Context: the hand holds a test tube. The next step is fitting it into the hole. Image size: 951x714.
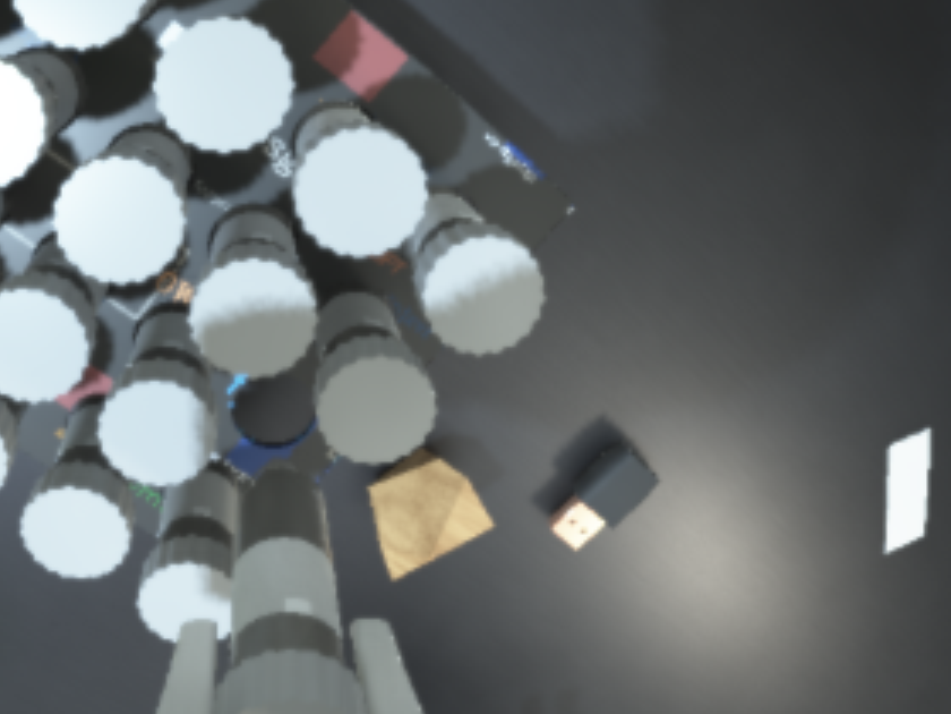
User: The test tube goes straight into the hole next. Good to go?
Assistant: Yes. It's lined up and straight, so slide it straight in.
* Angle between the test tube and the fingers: 0 degrees
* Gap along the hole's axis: 23.5 mm
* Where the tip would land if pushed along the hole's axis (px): [275, 412]
